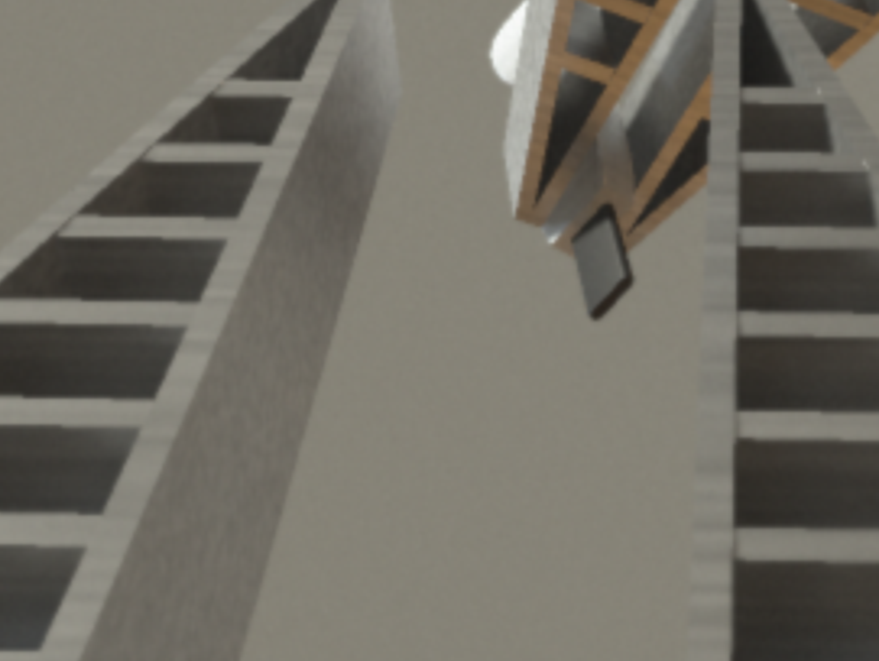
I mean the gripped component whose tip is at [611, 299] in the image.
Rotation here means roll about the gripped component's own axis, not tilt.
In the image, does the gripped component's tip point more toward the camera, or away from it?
toward

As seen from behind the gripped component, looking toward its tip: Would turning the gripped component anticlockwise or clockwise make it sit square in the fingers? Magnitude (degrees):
13° clockwise

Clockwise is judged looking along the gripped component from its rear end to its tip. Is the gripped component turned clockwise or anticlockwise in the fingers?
anticlockwise

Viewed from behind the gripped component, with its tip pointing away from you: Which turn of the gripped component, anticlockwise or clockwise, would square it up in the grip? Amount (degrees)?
13° clockwise
